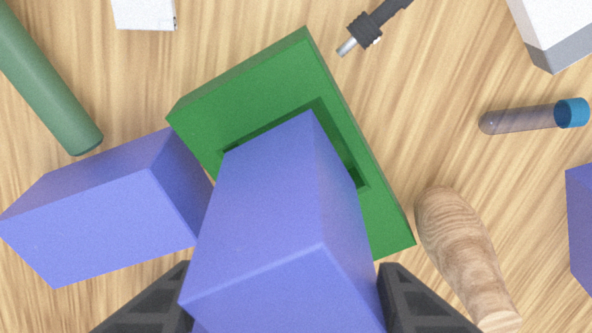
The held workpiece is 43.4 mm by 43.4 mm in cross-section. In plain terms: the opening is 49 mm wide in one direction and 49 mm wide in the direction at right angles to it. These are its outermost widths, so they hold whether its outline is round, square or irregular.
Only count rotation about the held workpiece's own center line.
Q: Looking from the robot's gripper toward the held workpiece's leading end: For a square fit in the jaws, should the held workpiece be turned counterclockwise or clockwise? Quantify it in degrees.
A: clockwise, 30°
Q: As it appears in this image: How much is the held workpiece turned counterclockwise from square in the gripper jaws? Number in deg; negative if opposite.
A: 30
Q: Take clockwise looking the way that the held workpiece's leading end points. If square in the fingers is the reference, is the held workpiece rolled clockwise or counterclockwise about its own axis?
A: counterclockwise
